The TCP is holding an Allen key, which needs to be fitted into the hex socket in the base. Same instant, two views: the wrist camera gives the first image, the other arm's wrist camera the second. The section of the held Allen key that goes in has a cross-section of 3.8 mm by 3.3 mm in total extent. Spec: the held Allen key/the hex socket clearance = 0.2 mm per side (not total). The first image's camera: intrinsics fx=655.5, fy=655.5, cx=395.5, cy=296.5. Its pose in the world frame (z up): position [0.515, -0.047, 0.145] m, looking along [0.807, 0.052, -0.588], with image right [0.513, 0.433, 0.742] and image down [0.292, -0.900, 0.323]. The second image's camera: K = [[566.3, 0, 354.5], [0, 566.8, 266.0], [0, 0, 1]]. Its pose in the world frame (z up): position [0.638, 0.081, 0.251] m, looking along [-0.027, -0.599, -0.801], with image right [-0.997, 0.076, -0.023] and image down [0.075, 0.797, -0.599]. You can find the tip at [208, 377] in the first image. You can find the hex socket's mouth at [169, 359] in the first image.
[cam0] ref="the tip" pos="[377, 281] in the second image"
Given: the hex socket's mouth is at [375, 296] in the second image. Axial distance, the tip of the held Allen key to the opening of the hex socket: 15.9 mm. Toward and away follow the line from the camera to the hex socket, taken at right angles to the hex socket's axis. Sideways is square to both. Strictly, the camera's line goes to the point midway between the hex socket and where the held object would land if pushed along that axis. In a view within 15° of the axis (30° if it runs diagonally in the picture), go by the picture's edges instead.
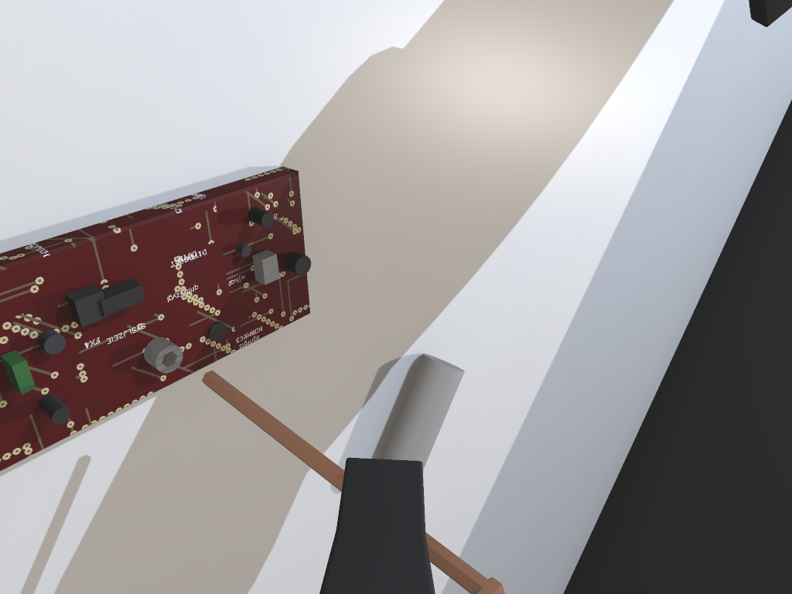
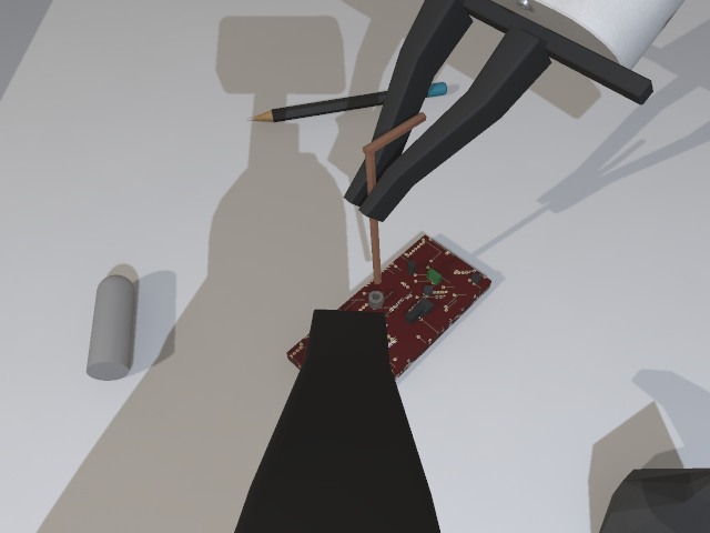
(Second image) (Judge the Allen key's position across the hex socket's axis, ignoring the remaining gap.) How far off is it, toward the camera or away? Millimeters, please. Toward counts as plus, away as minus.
+1.9 mm

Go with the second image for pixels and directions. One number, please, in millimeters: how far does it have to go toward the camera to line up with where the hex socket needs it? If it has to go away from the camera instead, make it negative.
-1.9 mm

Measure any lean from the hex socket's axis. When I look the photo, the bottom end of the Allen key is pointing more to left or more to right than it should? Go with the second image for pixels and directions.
right

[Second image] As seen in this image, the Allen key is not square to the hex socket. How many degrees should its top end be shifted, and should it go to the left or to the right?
3 degrees, to the right

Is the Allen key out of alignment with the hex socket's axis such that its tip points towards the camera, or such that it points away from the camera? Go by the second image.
Towards

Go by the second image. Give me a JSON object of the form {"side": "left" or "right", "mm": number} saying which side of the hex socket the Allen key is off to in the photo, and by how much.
{"side": "right", "mm": 0.7}

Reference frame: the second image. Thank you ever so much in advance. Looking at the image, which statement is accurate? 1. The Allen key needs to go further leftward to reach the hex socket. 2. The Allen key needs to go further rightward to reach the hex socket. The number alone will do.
1

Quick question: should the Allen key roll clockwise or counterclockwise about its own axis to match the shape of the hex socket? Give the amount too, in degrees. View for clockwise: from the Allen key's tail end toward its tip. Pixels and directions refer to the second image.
Counterclockwise, 5°

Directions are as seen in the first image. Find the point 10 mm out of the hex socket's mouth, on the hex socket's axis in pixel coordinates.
[192, 375]

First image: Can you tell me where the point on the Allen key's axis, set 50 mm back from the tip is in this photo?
[361, 495]

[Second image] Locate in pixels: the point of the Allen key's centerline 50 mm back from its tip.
[373, 206]

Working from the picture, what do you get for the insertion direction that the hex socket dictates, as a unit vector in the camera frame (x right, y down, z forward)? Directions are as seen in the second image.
[0.02, 0.60, 0.80]

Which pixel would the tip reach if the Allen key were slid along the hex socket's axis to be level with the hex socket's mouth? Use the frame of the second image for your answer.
[377, 299]

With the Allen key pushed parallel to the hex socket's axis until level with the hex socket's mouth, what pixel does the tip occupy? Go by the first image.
[171, 351]
